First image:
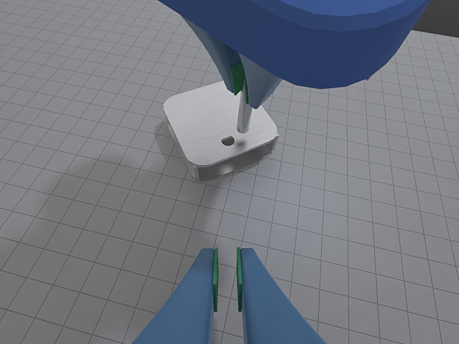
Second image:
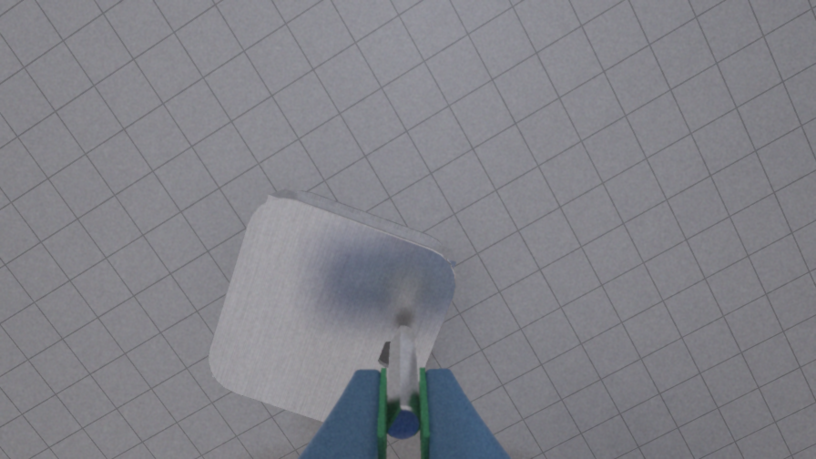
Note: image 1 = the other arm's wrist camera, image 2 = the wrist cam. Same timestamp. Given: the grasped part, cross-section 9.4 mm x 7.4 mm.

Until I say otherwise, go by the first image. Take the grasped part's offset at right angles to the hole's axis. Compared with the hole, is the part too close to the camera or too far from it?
Too far
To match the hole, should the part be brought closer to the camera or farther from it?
Closer
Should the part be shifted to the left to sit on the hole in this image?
Yes
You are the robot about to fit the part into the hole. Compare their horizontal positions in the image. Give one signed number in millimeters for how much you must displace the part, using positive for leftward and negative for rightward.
+10.6 mm
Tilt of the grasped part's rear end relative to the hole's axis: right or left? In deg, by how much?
Right, 1 degree
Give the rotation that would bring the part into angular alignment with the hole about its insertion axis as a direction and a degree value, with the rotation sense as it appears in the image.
anticlockwise 9 deg
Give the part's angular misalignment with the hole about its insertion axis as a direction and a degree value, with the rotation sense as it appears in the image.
clockwise 9 deg
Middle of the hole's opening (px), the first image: x=228, y=140
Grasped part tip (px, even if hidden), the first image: x=242, y=129
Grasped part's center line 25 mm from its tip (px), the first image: x=246, y=105
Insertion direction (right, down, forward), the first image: [-0.04, 0.49, 0.87]
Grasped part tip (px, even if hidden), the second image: x=401, y=337
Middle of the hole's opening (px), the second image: x=389, y=354
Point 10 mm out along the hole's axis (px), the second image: x=388, y=367
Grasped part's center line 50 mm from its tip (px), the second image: x=402, y=423
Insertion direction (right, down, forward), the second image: [0.01, -0.19, 0.98]
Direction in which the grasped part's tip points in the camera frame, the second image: [-0.01, -0.19, 0.98]
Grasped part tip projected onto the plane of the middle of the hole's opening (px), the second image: x=402, y=327
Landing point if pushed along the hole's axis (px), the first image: x=241, y=136
